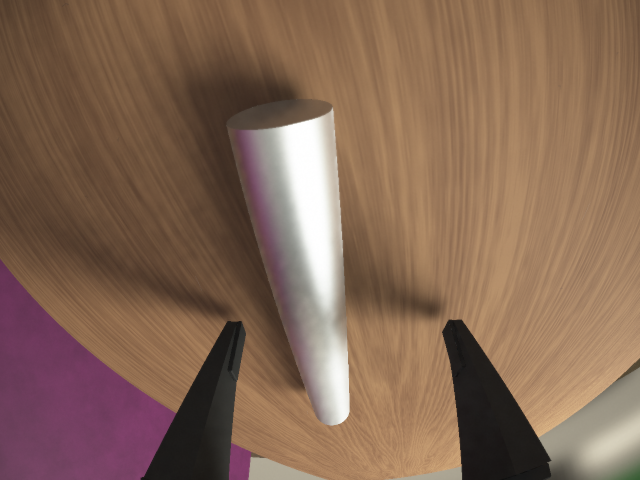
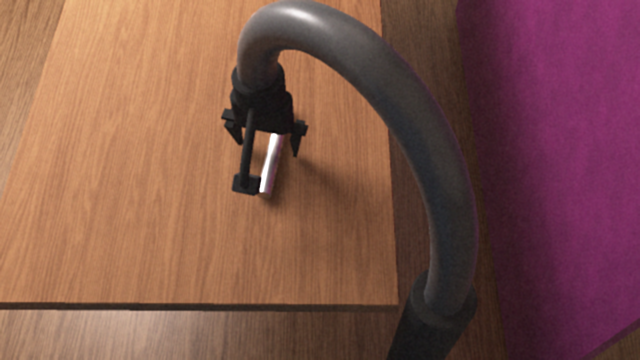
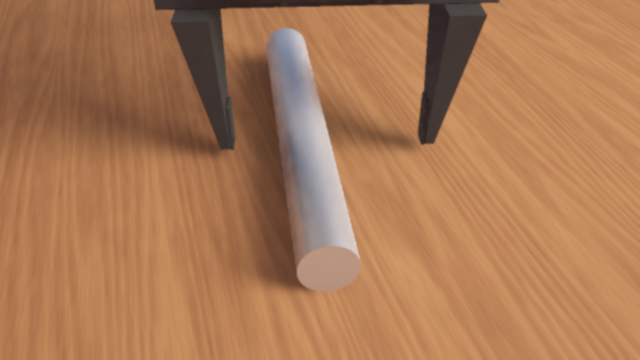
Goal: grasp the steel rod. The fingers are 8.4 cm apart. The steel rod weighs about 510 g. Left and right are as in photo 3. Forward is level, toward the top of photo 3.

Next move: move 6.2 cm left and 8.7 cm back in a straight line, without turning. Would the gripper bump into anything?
Yes
